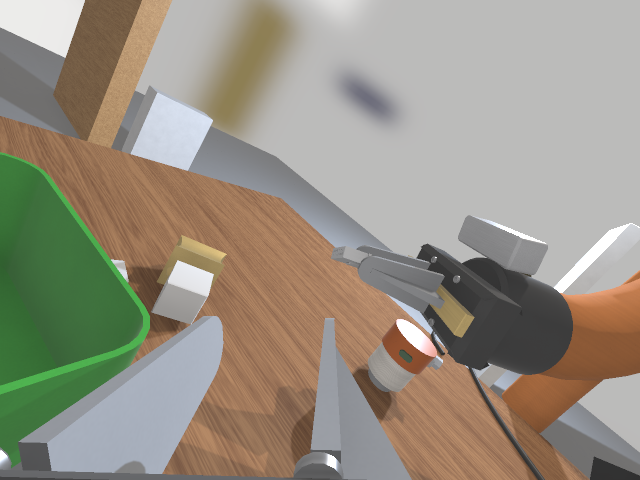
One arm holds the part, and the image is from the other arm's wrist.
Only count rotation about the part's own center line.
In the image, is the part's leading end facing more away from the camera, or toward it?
Toward
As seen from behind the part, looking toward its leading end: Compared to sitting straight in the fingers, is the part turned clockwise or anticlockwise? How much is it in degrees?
Clockwise, 28.3°
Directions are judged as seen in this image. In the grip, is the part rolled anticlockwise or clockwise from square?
Anticlockwise
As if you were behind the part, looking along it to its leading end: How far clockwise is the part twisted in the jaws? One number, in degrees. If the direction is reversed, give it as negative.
28.3
